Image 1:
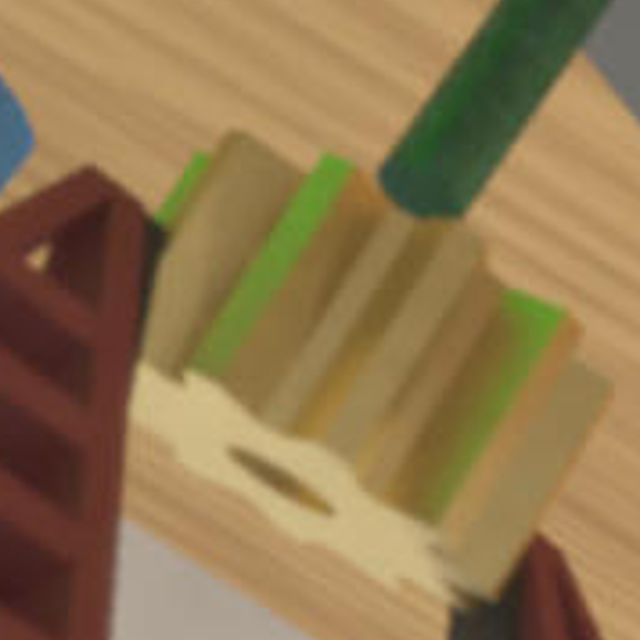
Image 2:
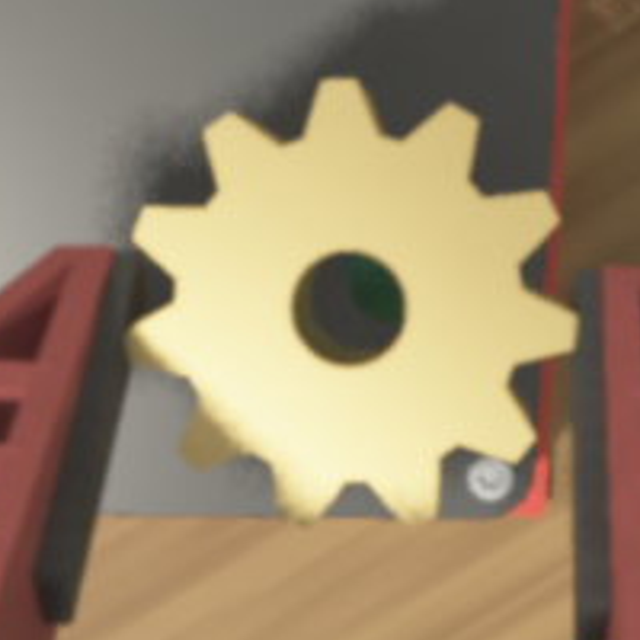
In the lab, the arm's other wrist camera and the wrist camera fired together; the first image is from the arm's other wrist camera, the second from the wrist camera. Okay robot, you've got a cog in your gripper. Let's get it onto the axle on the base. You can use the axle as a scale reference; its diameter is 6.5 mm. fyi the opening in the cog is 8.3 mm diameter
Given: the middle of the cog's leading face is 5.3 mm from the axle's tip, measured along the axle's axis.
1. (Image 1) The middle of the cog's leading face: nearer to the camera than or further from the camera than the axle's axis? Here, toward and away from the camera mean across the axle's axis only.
further
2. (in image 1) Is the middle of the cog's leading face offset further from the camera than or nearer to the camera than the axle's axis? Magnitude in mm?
further, 1 mm
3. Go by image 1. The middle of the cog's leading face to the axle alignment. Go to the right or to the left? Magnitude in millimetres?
left, 2 mm
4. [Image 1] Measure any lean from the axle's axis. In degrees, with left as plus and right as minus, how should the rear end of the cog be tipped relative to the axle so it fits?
+3°
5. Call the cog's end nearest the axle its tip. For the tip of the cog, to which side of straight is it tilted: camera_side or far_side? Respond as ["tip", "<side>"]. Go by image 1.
["tip", "camera_side"]
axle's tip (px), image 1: [418, 196]
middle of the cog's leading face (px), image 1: [402, 281]
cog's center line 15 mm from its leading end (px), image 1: [282, 476]
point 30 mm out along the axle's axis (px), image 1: [161, 563]
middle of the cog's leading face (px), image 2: [362, 297]
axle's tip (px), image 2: [390, 283]
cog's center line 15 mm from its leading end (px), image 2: [348, 308]
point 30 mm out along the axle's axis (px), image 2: [416, 358]
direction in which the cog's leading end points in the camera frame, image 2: [0.04, -0.10, 0.99]
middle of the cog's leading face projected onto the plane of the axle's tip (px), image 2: [360, 286]
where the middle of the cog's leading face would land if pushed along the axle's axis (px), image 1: [444, 221]
